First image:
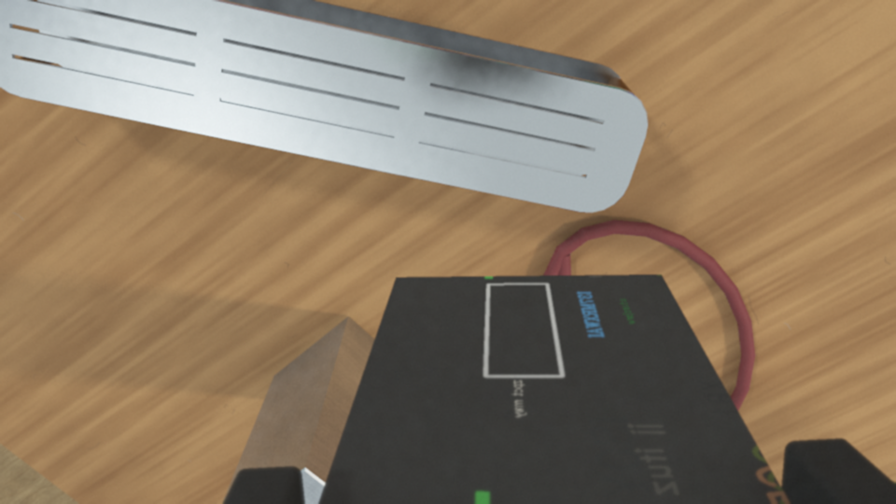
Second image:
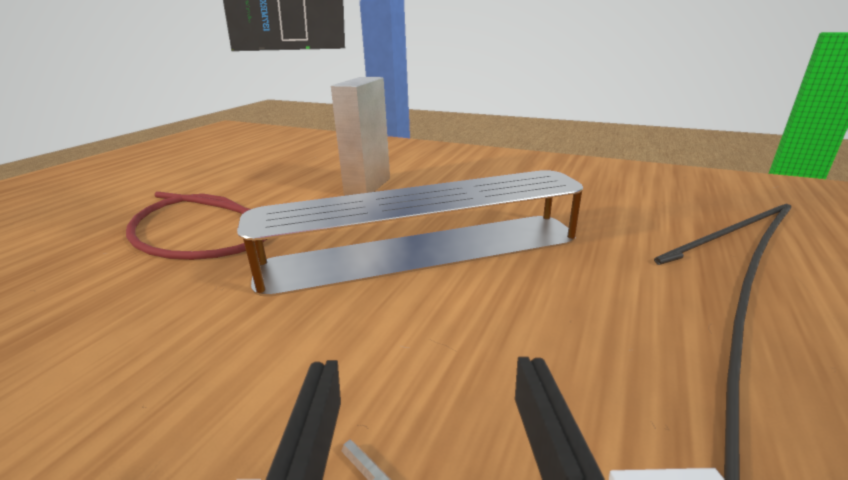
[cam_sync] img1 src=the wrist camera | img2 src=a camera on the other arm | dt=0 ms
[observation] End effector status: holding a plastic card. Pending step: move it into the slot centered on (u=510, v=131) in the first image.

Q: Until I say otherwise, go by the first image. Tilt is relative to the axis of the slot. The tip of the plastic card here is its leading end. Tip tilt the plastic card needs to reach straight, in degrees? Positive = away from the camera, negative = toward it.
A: -6°
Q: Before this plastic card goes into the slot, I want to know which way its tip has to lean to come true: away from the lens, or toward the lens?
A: Toward the lens
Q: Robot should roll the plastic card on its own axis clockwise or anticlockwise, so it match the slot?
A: clockwise
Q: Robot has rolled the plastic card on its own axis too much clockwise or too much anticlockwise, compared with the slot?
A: anticlockwise
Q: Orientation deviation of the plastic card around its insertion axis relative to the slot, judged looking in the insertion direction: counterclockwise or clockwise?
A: counterclockwise
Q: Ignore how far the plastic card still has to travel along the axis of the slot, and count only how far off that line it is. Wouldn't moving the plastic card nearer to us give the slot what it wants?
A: Yes
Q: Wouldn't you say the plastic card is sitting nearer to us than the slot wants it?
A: No
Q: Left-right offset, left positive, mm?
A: 2 mm
